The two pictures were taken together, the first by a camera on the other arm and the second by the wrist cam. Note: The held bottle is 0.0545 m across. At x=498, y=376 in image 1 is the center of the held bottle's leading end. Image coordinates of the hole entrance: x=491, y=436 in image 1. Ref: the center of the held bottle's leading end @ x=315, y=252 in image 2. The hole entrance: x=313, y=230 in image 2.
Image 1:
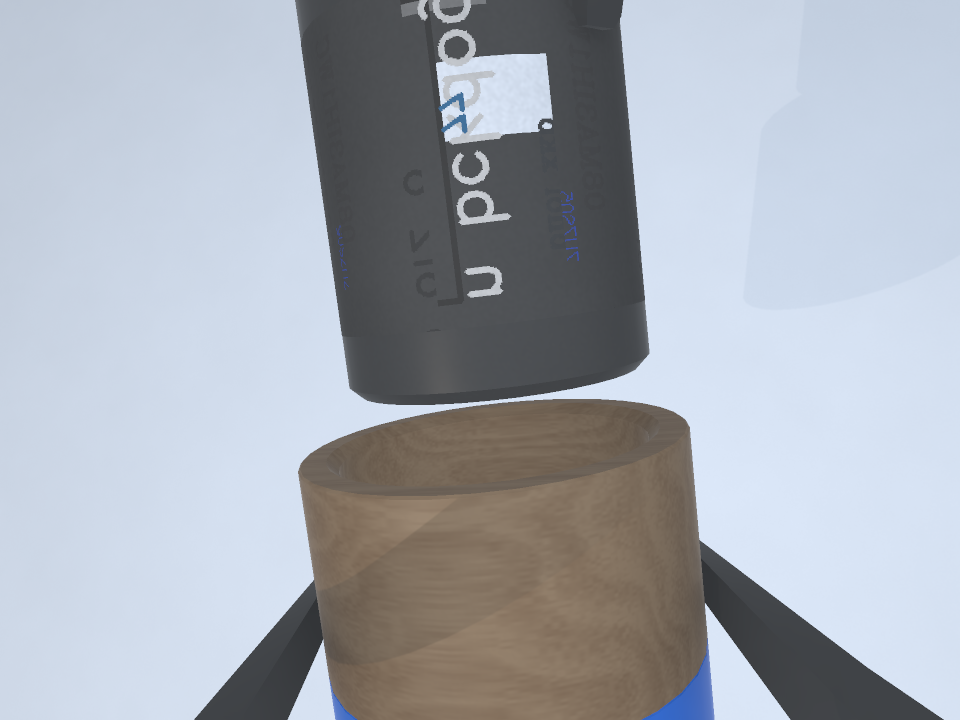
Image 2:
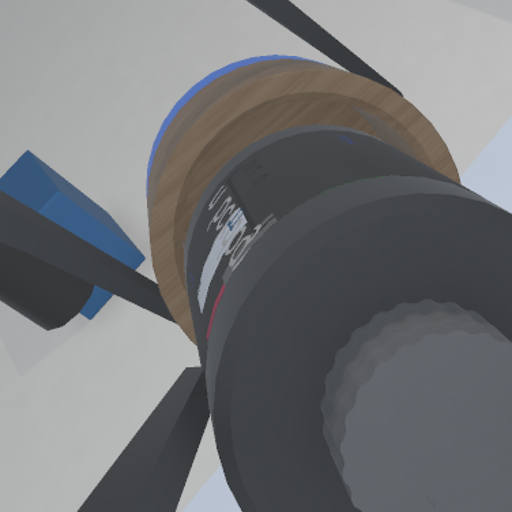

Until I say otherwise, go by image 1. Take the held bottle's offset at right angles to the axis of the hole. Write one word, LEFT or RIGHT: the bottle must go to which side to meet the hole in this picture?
LEFT

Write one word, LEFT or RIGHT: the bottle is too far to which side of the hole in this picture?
RIGHT

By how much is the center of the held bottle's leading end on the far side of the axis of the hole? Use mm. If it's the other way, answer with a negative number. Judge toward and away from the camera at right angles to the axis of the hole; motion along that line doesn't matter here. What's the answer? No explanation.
-0.2

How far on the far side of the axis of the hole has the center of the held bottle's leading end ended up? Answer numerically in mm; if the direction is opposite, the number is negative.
-0.2

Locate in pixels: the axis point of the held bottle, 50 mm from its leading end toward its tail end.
x=466, y=98

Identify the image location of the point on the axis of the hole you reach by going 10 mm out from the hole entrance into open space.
x=485, y=383

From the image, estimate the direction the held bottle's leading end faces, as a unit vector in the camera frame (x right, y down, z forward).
[0.12, 0.99, 0.11]

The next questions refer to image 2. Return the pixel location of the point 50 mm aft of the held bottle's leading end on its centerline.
x=374, y=334

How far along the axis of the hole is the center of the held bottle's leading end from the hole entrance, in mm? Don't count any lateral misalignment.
11.0 mm

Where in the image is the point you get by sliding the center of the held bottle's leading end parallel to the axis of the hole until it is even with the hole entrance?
x=305, y=239

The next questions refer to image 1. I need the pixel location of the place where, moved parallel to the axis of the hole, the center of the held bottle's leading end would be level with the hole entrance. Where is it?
x=505, y=434

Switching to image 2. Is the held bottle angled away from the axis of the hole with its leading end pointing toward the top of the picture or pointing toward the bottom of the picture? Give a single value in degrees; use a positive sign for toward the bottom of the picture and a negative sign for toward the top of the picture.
0
